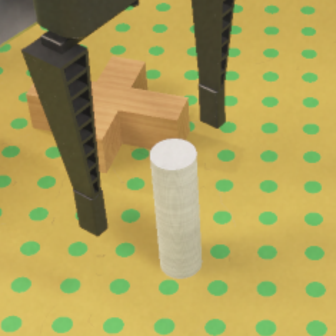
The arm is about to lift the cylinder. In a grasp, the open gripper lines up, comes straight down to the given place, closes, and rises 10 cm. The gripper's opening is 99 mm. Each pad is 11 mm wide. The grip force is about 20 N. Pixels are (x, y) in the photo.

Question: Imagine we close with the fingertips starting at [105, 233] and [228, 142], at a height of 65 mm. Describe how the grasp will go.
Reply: It's held firmly, and lifts cleanly.
